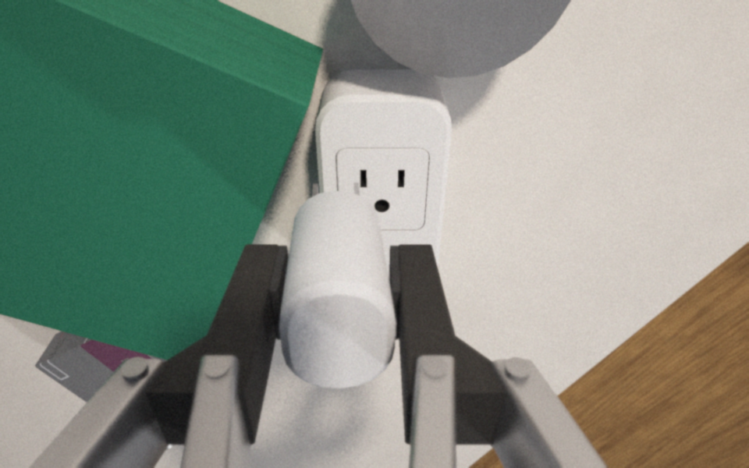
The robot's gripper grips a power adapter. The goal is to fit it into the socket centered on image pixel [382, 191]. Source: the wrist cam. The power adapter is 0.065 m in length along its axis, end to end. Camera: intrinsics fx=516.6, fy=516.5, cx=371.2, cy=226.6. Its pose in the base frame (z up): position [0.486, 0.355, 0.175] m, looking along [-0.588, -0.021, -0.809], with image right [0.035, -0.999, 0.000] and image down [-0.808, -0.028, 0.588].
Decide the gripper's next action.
Swing the power adapter's rear end 3° left and 7° away from the camera, pivoting on its tip. Shift the power adapter 14.8 mm right and 1.4 mm away from the camera. Then push it straight in.
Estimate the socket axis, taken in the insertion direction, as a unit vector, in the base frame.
[0.00, 0.00, -1.00]
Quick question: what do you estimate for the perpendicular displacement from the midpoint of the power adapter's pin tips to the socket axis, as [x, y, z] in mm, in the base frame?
[-1.5, -14.8, 0.0]
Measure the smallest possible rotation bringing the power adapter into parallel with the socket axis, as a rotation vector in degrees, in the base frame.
[-3, -7, 0]
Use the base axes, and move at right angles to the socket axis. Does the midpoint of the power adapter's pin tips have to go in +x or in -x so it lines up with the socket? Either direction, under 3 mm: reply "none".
none
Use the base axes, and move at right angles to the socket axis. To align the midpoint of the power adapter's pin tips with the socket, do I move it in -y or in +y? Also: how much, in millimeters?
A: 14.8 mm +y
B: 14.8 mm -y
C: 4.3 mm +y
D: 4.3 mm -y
B
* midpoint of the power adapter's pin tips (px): (336, 206)
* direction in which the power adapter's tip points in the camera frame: [-0.06, -0.48, 0.87]
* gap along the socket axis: 12.1 mm
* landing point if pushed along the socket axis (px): (338, 186)
